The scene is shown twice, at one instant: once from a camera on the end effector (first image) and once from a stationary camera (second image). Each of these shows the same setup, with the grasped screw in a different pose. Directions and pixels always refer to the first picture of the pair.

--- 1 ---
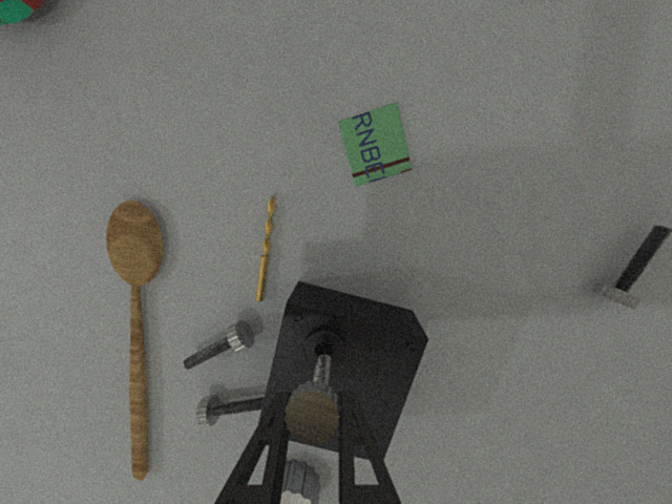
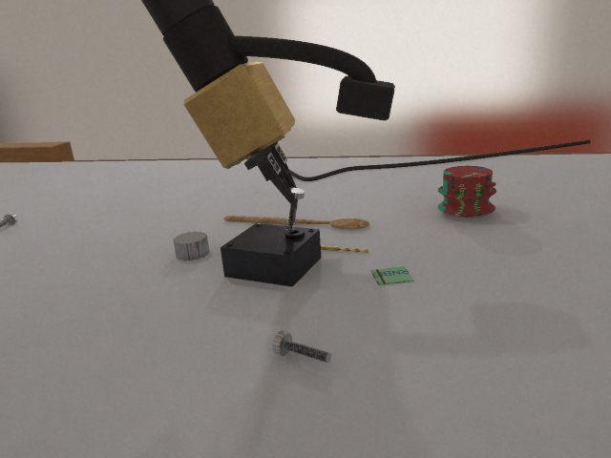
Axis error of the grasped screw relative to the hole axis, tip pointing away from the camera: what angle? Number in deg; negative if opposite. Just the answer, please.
12

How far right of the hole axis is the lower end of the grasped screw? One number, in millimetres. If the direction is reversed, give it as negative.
1

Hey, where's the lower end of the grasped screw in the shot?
(324, 361)

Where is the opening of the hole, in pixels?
(323, 350)

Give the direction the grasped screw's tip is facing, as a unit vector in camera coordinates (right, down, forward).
[0.05, 0.01, 1.00]

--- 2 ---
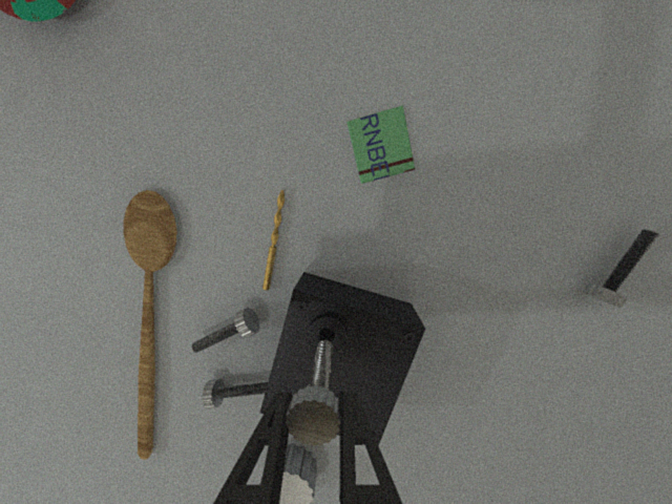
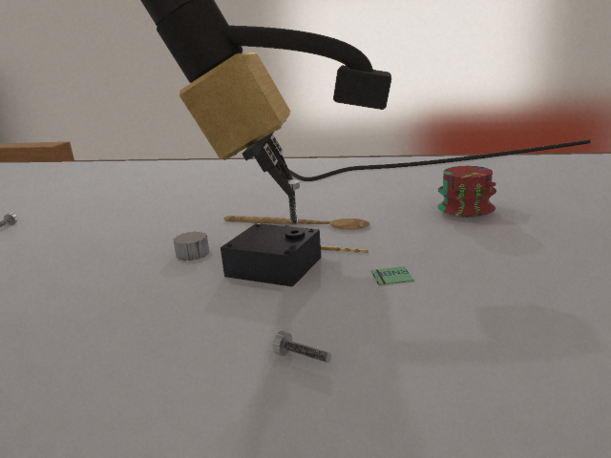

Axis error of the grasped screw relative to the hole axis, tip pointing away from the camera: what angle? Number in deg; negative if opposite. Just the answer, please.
0

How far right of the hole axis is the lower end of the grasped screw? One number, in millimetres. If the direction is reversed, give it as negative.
0

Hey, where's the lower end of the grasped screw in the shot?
(325, 346)

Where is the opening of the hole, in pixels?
(326, 336)

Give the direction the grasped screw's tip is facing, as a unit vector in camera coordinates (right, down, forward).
[0.05, -0.21, 0.98]
